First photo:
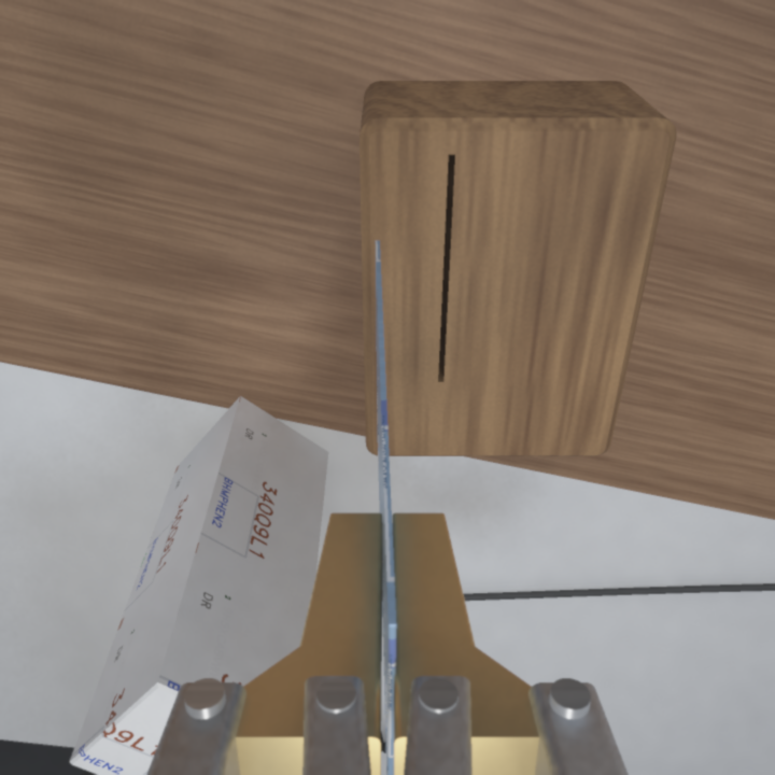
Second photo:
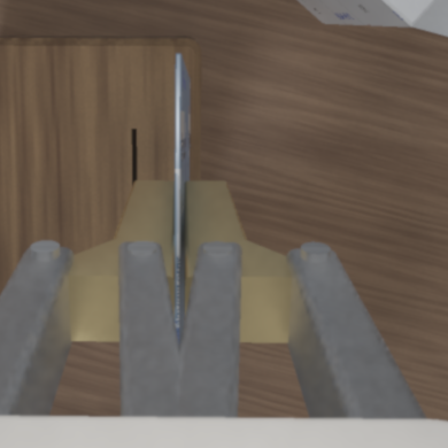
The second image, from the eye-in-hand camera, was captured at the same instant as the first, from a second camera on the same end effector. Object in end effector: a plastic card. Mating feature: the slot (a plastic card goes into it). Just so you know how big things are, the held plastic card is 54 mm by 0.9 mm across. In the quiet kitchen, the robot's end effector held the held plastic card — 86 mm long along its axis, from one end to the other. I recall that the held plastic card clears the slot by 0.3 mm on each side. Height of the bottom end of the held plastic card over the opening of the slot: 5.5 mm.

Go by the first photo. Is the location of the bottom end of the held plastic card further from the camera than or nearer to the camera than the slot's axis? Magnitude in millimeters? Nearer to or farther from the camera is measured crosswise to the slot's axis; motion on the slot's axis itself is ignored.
further, 13.0 mm
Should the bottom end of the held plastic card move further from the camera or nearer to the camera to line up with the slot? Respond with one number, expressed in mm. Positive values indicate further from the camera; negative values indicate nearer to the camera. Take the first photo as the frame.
-13.0
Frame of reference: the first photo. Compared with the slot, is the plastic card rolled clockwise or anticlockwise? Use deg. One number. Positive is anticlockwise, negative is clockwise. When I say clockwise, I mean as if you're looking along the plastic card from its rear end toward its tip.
0.0
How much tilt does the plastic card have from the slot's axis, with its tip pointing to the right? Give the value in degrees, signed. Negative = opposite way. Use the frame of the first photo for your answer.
-1.2
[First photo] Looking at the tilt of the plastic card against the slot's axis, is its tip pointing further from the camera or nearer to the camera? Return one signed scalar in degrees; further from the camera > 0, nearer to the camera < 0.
-7.4
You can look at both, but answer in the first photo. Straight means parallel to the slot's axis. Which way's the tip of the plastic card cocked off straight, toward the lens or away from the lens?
Toward
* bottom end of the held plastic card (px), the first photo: (378, 346)
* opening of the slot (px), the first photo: (445, 278)
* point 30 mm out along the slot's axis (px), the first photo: (456, 349)
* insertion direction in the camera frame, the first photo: [0.00, -0.56, 0.83]
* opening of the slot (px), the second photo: (134, 224)
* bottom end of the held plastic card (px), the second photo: (187, 180)
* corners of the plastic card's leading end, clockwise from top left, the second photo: (187, 85), (190, 85), (188, 272), (185, 272)
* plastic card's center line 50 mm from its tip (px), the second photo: (182, 197)
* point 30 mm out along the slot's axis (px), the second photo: (128, 254)
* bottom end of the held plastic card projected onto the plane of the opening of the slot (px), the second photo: (187, 176)
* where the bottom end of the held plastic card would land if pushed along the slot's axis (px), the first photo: (378, 334)
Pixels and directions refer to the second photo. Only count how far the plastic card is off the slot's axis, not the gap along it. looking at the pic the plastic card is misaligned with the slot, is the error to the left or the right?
to the right
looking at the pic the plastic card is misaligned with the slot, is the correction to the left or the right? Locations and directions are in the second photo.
to the left
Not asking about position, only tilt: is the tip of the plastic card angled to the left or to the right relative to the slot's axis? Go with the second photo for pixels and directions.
right
